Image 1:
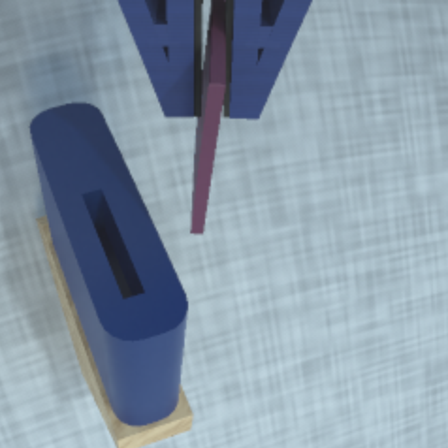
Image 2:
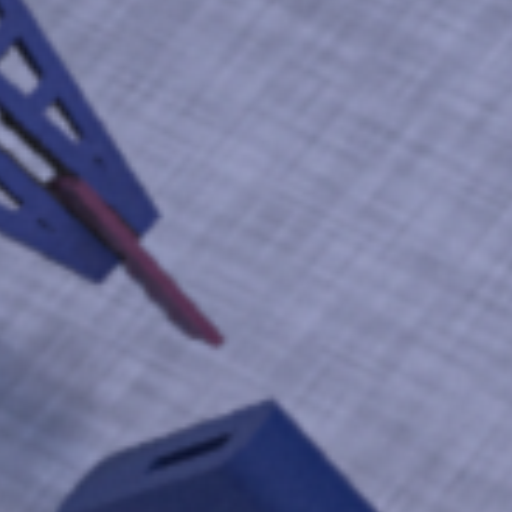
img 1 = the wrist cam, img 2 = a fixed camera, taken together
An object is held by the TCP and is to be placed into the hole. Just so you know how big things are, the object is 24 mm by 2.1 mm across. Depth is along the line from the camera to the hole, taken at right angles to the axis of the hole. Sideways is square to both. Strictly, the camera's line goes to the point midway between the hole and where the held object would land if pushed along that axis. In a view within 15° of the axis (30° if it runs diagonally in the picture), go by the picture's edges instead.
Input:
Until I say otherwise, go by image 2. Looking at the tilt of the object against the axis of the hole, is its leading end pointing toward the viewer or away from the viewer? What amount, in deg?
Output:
0°

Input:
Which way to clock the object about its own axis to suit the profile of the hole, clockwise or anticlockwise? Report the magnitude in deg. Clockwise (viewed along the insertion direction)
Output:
anticlockwise, 23°

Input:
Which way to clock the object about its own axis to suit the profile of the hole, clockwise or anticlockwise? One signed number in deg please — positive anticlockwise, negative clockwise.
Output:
23

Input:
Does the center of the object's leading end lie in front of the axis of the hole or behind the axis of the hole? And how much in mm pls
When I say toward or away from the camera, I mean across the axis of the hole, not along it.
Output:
behind, 8.1 mm

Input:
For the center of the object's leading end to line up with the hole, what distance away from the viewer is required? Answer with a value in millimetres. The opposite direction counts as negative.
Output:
-8.1

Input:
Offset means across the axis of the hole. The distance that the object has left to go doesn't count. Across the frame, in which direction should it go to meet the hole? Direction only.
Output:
left

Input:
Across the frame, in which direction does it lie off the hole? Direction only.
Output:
right
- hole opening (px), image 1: (111,240)
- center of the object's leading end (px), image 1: (198,182)
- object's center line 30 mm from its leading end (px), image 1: (216,45)
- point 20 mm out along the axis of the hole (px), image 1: (105,165)
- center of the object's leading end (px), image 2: (204,337)
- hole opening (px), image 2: (187,453)
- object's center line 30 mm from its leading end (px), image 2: (72,190)
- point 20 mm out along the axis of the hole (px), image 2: (99,358)
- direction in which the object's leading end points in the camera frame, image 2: [0.61, 0.66, 0.44]
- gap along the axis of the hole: 9.5 mm
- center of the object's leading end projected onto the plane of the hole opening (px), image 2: (245,382)
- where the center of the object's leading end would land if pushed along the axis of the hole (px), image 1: (195,216)
